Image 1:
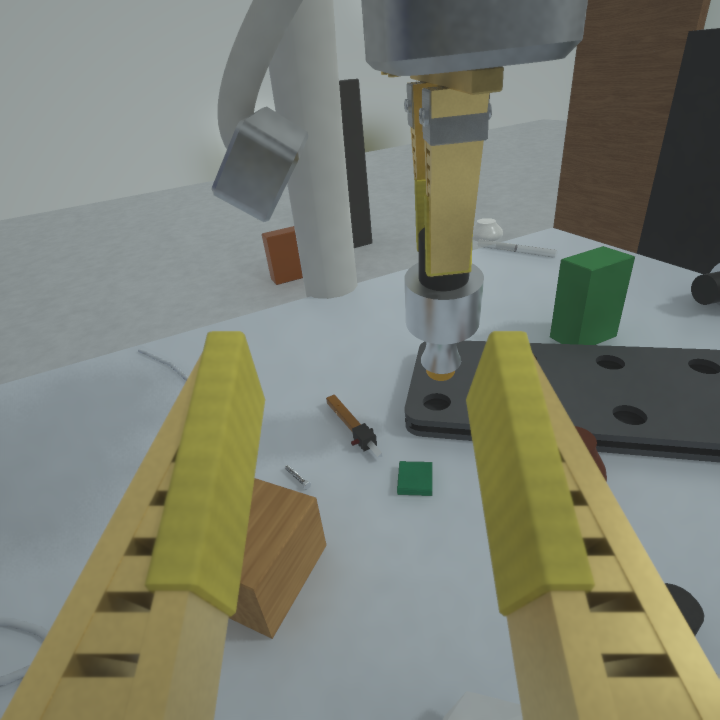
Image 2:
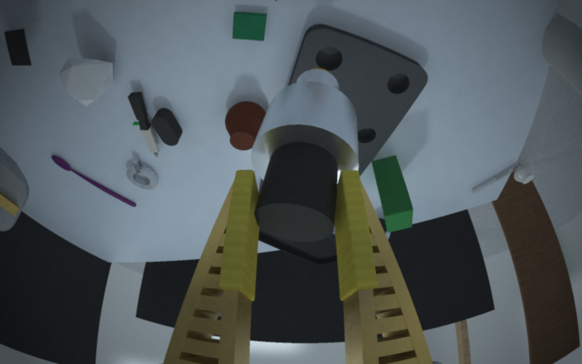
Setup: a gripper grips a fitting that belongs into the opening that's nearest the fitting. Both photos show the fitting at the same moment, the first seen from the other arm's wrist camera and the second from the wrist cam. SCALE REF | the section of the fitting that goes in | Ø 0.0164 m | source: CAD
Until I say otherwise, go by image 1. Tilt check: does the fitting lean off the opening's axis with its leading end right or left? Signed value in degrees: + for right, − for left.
-1
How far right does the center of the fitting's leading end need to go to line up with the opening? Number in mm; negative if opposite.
-2.4
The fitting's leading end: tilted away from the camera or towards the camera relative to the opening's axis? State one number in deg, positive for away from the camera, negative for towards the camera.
9
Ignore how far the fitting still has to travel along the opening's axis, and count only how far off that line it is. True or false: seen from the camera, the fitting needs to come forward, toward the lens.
False
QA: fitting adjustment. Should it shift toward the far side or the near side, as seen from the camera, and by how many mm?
Far side, 9.0 mm
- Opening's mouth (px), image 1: [436, 401]
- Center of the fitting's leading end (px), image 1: [440, 371]
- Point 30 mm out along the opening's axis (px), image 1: [436, 361]
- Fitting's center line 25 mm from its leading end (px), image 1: [441, 338]
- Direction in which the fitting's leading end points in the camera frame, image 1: [0.09, 0.74, 0.67]
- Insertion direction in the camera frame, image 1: [0.10, 0.84, 0.54]
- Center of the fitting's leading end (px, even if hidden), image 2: [318, 80]
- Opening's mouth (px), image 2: [329, 59]
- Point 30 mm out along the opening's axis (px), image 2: [335, 80]
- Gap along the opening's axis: 29.4 mm
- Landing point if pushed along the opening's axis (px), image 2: [314, 59]
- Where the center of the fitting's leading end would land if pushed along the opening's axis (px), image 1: [440, 410]
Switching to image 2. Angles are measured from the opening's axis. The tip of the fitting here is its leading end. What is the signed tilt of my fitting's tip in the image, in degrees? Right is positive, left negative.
9°
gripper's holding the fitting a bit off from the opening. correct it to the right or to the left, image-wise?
to the right
